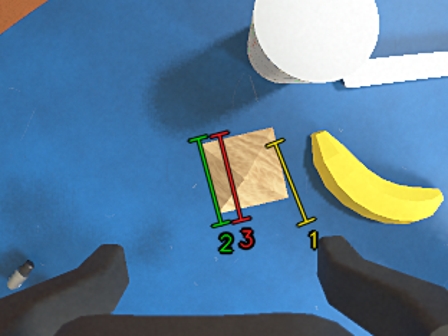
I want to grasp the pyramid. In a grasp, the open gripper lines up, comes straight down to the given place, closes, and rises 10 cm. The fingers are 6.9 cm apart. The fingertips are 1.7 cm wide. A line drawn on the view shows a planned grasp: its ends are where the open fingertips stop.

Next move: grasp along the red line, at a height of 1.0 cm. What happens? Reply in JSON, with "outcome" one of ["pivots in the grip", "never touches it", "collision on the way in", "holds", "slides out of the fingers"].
{"outcome": "slides out of the fingers"}
